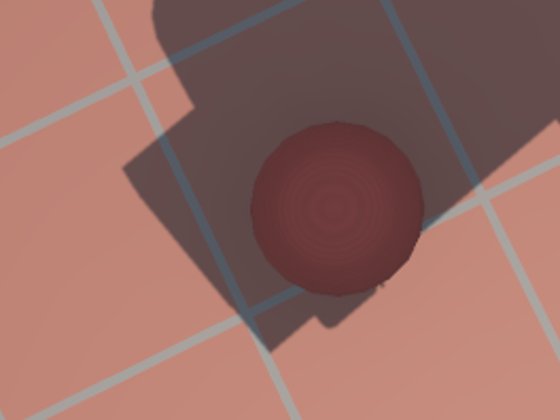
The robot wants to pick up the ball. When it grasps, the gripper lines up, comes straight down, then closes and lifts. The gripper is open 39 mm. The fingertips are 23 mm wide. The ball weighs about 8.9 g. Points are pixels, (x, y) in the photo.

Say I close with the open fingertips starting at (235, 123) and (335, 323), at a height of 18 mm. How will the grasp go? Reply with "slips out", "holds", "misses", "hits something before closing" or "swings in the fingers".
holds
